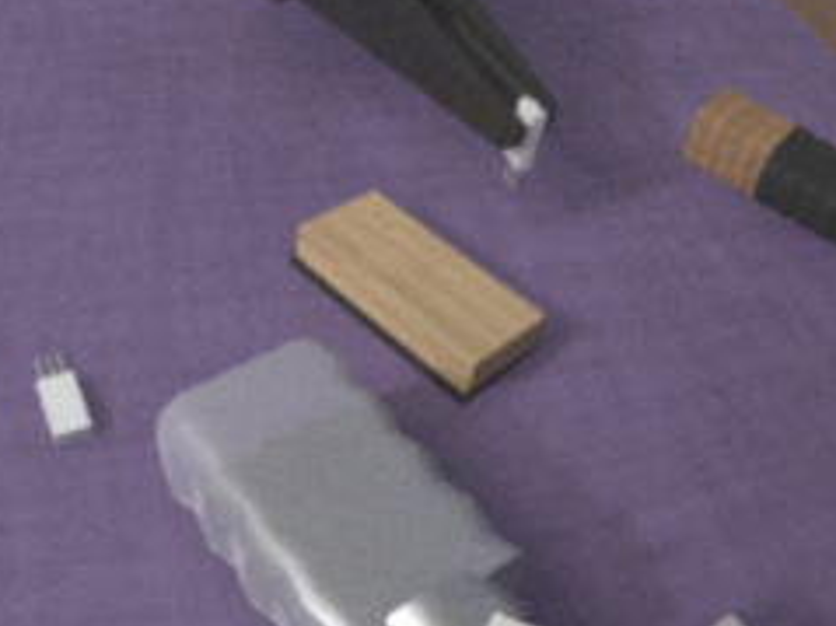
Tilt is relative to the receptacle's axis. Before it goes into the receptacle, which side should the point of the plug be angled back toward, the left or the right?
It should be angled back toward the right.

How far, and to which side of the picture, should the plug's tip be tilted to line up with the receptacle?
3.5° to the right

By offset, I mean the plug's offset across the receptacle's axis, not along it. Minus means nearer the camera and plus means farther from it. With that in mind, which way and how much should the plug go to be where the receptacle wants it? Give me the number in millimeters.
-16.8 mm

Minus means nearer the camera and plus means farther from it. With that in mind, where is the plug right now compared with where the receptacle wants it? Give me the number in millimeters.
+16.8 mm

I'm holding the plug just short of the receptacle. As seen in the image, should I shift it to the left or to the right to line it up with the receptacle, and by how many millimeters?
To the left, 29.2 mm

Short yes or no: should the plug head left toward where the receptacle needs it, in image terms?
Yes

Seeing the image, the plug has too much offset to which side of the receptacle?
The right
